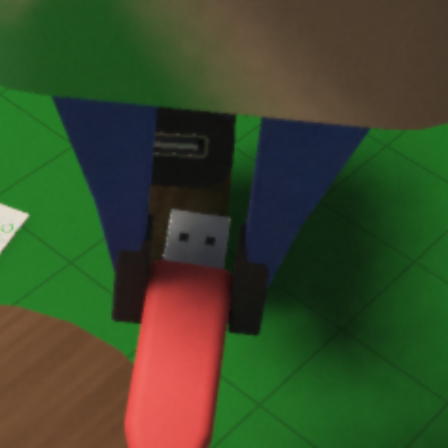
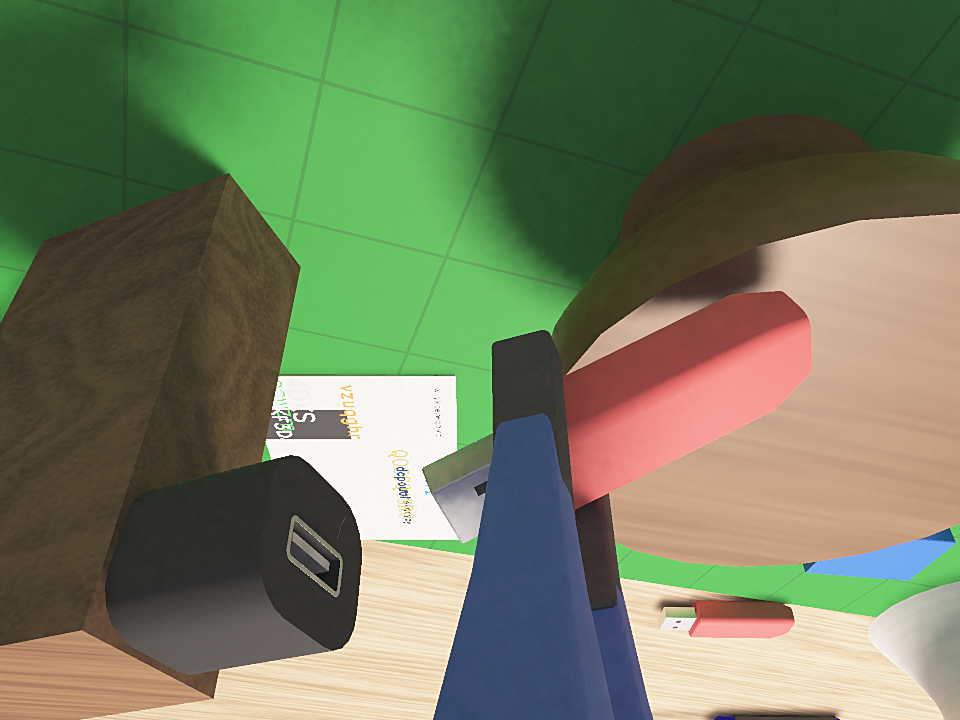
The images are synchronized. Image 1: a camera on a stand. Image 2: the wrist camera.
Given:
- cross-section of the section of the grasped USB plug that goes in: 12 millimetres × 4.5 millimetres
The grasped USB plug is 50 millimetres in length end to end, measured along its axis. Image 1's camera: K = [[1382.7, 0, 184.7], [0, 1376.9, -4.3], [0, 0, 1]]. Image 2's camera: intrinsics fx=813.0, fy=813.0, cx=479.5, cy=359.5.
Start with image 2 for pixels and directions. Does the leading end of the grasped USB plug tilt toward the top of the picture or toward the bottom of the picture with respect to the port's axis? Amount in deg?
Down, 14°
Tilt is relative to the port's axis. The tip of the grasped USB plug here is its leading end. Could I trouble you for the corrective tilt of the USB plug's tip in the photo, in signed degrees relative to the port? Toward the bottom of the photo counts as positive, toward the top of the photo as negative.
-14°
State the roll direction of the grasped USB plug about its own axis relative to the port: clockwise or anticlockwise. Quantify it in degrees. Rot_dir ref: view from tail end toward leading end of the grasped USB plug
Clockwise, 2°
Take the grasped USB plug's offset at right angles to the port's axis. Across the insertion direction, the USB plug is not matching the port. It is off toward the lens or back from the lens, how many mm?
Toward the lens, 5.1 mm.
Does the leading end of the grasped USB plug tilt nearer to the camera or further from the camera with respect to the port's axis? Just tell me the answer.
Nearer
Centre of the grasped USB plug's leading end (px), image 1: (200, 217)
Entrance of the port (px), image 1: (175, 145)
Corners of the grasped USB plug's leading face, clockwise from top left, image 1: (171, 208), (230, 217), (229, 226), (170, 217)
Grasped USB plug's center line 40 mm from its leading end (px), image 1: (171, 413)
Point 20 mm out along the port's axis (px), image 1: (171, 211)
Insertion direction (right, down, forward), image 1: [0.04, -0.59, 0.81]
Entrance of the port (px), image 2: (315, 557)
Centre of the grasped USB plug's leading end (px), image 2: (441, 507)
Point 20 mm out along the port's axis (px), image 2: (450, 529)
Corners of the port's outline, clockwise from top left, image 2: (294, 519), (340, 559), (336, 592), (288, 553)
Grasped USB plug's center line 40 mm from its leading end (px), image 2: (726, 366)
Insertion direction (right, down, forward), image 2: [-0.93, 0.25, 0.28]
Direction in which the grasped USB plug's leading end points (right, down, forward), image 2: [-0.90, 0.44, -0.04]
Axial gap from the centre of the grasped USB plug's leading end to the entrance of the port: 2.14 cm
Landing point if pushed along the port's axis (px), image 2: (292, 539)
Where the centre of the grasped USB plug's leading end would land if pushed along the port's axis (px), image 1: (203, 146)
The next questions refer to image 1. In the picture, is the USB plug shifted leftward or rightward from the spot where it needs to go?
It's shifted rightward.
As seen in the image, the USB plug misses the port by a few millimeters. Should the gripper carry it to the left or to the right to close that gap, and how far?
To the left, 5.9 mm
